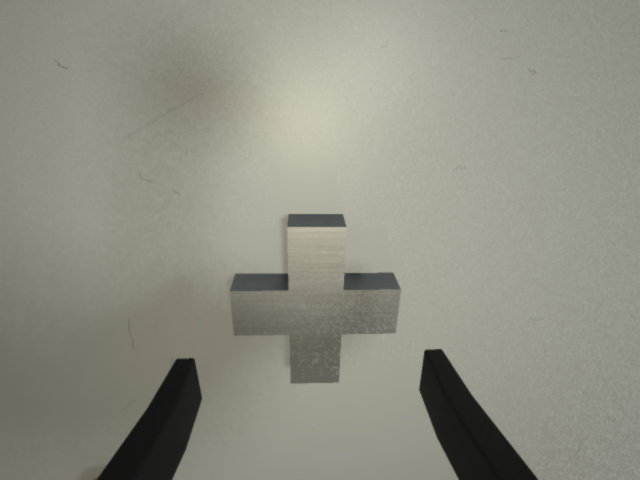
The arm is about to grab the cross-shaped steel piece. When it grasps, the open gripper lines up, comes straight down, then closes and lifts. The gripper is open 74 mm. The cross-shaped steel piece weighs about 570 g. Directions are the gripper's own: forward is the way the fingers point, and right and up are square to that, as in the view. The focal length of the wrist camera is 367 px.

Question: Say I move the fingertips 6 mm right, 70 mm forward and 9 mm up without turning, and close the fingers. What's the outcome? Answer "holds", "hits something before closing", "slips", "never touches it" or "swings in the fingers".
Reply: holds
